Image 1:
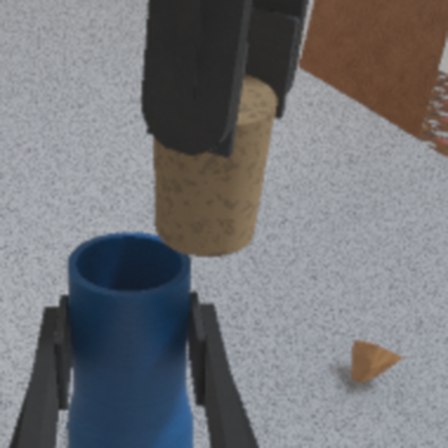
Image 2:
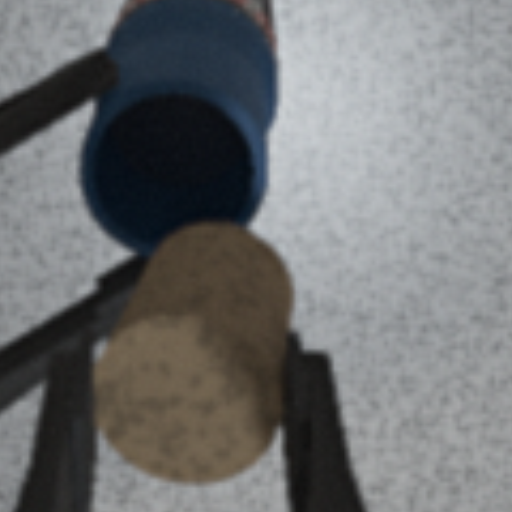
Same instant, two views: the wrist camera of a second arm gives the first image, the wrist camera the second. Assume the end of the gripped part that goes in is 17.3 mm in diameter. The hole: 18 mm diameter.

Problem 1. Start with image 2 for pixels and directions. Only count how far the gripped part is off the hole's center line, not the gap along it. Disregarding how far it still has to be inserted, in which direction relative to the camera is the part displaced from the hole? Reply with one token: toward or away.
away
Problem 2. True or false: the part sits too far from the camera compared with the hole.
True
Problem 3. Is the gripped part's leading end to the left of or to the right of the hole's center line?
Right
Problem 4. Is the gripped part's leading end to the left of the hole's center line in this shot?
No
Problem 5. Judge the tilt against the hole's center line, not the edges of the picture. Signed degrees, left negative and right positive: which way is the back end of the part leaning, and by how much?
-6°
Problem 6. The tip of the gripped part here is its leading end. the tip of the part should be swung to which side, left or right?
left
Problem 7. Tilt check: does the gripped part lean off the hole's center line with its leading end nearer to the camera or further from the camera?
Nearer
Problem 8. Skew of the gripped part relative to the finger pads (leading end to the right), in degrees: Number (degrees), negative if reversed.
8
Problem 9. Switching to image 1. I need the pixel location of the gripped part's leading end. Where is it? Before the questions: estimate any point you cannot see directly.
[204, 226]
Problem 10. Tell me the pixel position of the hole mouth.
[129, 262]
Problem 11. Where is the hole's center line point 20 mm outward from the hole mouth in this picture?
[128, 153]
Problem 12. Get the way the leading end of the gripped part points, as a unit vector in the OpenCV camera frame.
[-0.02, 0.72, 0.69]
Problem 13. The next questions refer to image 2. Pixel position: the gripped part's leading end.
[219, 293]
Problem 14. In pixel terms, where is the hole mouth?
[173, 171]
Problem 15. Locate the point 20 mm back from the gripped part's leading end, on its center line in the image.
[191, 381]
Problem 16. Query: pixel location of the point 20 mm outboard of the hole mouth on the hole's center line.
[163, 230]
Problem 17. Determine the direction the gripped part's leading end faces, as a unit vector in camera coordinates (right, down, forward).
[0.10, -0.51, 0.86]
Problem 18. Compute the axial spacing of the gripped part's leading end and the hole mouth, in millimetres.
8 mm
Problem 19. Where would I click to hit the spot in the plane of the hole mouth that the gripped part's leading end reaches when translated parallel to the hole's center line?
[220, 268]
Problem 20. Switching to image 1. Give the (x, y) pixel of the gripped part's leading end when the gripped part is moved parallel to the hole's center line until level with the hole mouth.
[202, 265]
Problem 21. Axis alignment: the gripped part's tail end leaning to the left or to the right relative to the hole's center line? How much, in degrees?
Right, 1 degree
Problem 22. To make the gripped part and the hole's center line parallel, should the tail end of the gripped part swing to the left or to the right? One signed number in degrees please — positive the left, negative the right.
1
